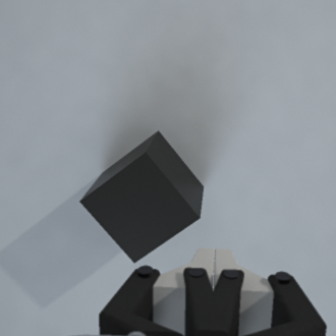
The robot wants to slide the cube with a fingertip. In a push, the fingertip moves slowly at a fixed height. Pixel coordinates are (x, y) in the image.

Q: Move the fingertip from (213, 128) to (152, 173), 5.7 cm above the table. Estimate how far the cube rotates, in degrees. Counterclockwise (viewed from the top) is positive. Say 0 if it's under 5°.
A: 18
